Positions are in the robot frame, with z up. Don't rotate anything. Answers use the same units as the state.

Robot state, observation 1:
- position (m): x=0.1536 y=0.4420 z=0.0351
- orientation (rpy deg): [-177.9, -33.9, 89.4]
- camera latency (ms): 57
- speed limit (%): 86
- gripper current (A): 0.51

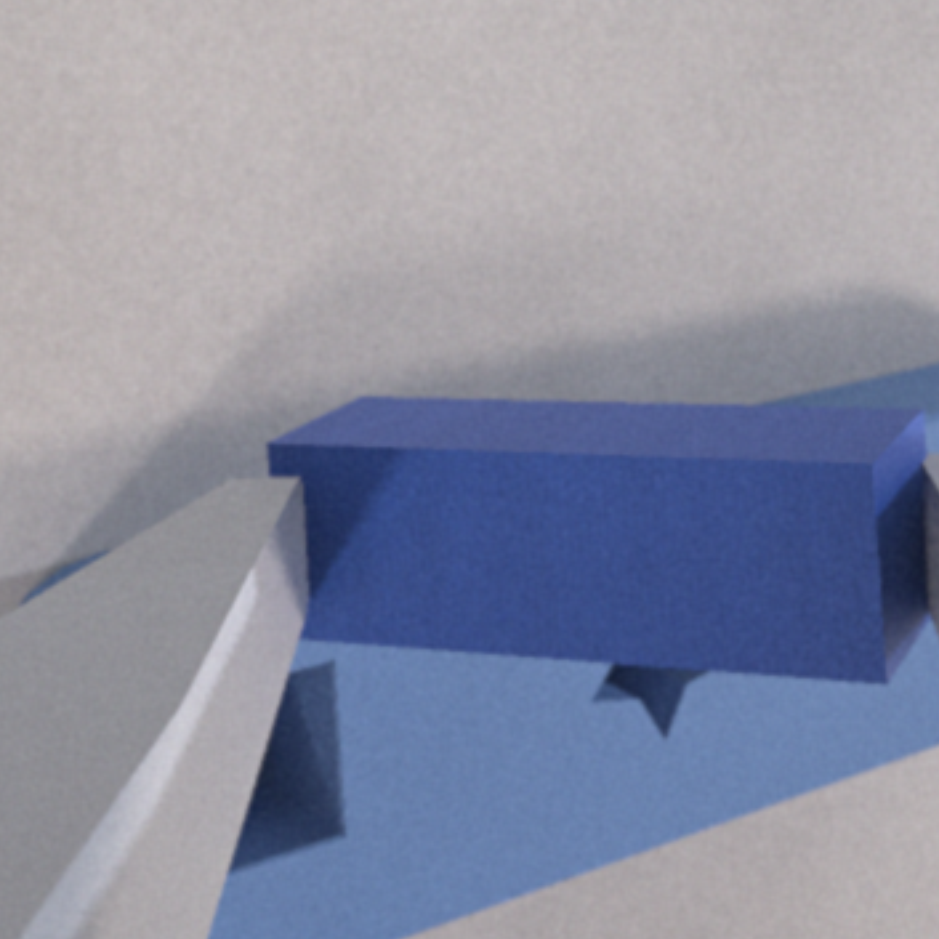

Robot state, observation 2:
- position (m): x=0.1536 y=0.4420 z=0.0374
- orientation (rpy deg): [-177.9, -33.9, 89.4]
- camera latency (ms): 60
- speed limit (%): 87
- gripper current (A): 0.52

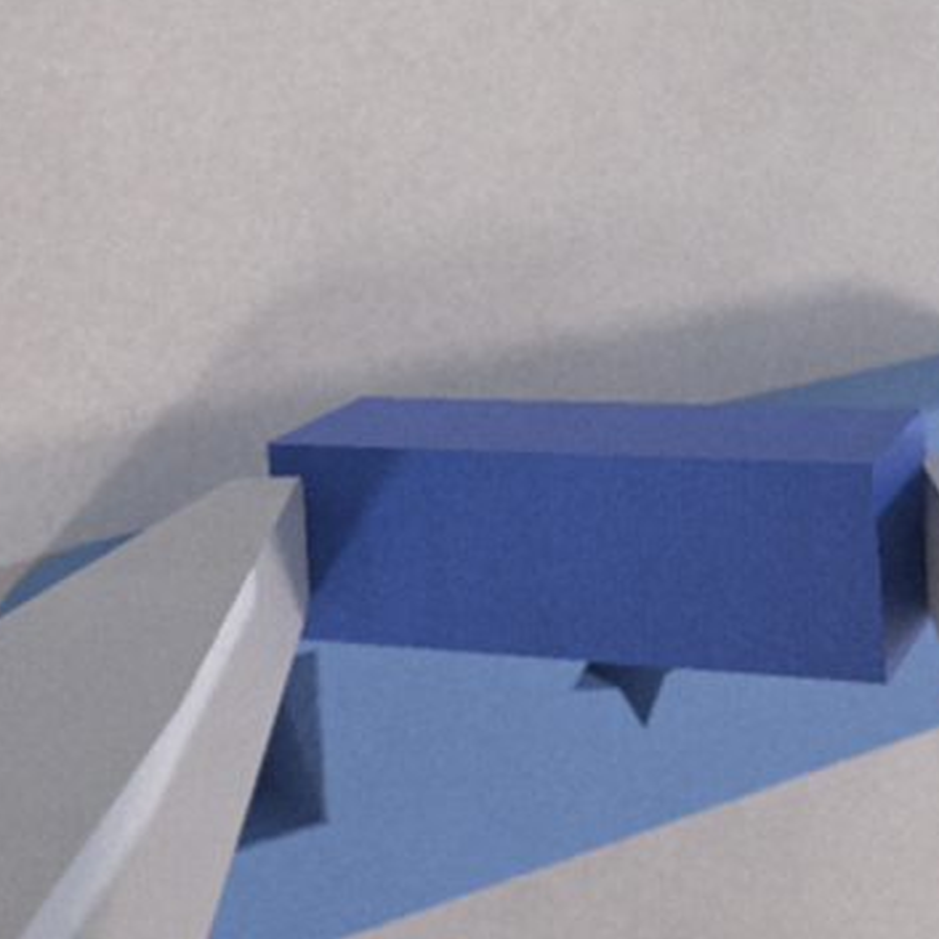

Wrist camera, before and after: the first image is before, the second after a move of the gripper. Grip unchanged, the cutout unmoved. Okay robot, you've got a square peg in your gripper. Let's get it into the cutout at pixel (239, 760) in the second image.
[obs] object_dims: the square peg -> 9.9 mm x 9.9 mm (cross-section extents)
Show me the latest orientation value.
[-177.9, -33.9, 89.4]
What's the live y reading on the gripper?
0.4420
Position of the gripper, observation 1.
x=0.1536 y=0.4420 z=0.0351
